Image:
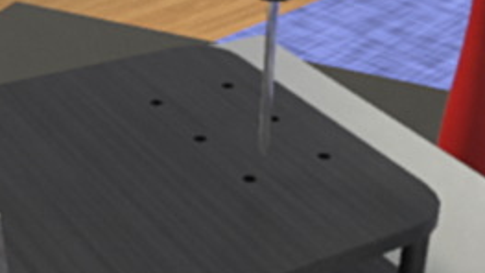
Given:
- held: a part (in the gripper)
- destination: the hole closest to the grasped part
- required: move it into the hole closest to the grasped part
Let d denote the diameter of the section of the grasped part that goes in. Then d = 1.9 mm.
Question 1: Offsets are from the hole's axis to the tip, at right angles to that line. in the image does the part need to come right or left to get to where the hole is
left
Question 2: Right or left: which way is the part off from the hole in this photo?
It's off to the right.
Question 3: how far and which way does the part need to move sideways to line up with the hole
2 mm left
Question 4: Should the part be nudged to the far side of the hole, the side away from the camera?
No
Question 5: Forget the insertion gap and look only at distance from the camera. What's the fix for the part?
Move it toward the camera.
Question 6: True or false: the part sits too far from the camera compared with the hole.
True
